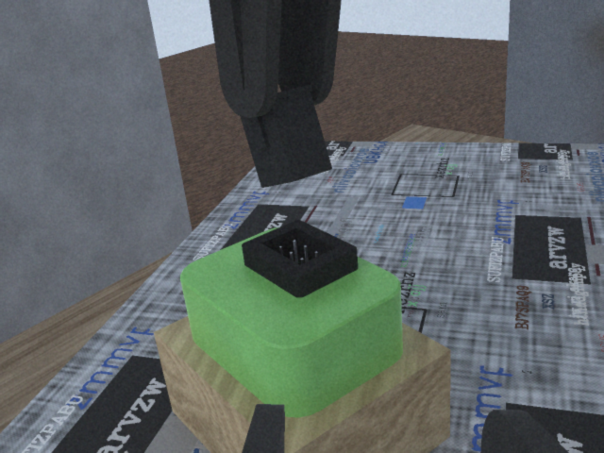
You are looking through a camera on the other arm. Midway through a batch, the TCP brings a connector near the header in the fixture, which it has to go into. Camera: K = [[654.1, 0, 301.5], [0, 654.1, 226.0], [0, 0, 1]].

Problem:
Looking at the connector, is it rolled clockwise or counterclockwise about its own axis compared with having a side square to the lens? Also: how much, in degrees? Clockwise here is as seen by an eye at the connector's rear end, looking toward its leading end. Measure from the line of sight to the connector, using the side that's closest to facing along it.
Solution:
Counterclockwise, 30°
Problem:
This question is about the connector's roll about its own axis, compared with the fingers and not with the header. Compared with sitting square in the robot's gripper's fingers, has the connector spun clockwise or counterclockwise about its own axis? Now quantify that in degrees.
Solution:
Clockwise, 7°
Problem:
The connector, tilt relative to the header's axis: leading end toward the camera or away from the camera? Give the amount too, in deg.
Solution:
Toward, 19°
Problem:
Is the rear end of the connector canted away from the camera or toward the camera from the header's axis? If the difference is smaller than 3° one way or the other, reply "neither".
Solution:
Away
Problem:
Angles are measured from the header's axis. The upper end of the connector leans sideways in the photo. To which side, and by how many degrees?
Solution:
Left, 10°
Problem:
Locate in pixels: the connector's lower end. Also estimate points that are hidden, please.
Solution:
[296, 178]
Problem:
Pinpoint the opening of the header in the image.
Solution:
[297, 245]
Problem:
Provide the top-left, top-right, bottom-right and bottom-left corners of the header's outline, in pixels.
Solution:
[261, 243], [296, 228], [335, 247], [299, 264]
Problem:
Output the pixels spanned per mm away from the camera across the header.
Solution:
1.4
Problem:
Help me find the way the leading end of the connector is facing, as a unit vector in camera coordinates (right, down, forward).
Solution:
[0.28, 0.95, 0.12]
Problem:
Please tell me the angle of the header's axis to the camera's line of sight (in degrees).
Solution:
62°
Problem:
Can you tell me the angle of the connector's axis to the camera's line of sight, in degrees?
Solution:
87°
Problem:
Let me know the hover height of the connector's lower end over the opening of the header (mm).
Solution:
25.0 mm
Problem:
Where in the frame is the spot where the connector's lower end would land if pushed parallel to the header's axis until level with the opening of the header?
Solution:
[303, 248]
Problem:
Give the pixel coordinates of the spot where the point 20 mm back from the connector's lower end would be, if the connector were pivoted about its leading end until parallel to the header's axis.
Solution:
[289, 117]
